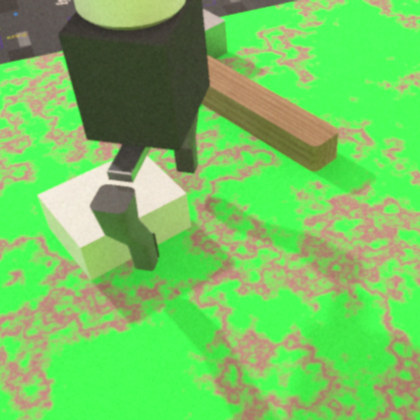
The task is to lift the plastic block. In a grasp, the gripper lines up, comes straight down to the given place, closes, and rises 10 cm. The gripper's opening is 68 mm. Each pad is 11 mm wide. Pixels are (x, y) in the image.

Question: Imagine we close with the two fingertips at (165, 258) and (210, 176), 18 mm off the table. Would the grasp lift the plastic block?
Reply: No.
